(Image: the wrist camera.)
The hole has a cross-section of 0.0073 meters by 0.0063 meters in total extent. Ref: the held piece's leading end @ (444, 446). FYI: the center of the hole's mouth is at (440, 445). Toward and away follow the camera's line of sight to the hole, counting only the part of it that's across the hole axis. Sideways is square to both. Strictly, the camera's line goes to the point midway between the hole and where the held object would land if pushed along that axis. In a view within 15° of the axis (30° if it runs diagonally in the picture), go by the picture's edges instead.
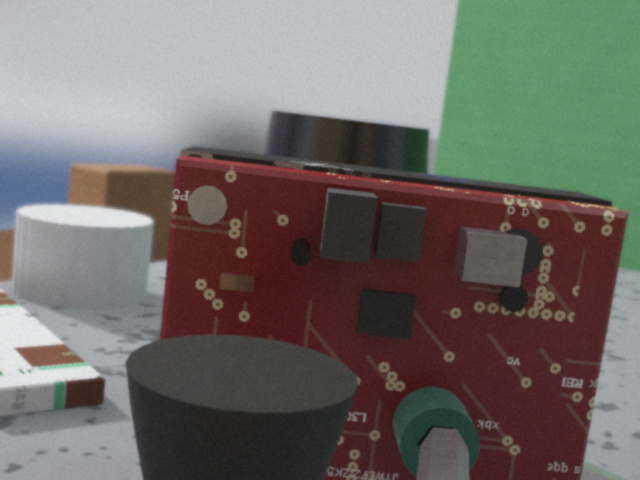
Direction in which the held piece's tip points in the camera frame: [0.17, -0.14, 0.97]
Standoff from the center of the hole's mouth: 4.9 mm
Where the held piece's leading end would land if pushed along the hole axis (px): (438, 433)
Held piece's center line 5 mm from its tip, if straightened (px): (450, 461)
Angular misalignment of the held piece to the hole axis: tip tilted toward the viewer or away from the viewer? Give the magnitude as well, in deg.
5.0 degrees away
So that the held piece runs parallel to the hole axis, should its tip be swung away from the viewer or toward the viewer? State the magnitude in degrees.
5.0 degrees toward
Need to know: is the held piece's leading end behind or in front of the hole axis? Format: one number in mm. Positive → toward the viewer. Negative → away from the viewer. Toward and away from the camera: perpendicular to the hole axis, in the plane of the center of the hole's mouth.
1.9
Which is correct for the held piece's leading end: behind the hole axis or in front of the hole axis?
In front
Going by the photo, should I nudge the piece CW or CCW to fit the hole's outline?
Nudge it 5.8° CW.
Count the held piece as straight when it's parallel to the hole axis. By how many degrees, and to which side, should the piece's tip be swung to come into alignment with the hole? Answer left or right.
10.1 degrees, left
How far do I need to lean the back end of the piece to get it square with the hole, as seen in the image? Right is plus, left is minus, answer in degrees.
10.1°
